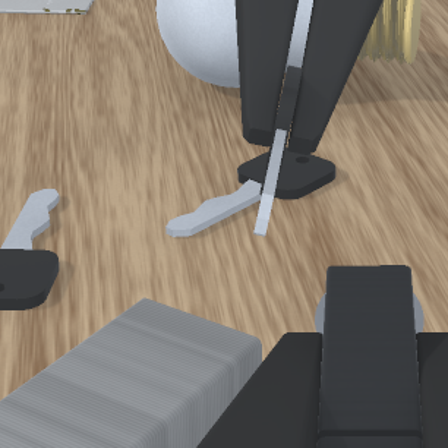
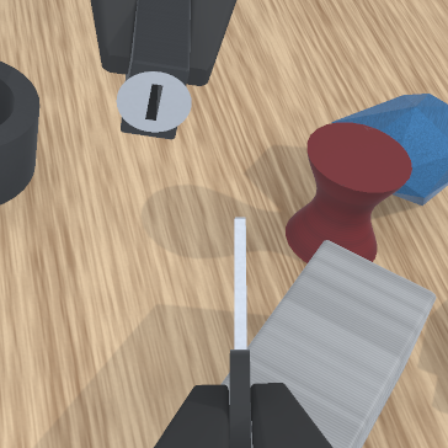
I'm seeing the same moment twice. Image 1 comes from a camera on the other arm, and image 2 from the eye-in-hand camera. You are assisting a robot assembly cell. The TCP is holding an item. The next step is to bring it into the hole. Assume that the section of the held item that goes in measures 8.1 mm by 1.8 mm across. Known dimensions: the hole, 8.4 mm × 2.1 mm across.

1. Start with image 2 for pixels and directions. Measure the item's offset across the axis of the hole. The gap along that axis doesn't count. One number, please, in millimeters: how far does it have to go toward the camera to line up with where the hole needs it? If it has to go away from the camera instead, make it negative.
+4.5 mm
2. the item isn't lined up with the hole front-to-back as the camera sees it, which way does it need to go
forward, toward the camera
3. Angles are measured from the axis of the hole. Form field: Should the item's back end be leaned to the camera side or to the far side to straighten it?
The back end should be leaned 4° to the camera side.
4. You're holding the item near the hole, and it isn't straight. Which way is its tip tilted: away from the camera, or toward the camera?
toward
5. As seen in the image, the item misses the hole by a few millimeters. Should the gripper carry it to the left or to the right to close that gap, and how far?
To the left, 15.6 mm
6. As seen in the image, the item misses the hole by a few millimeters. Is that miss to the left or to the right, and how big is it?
To the right, 15.6 mm
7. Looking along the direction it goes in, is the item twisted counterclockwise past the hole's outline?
Yes.
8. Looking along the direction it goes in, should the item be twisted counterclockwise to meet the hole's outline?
No.
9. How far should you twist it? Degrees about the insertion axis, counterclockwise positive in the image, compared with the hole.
-13
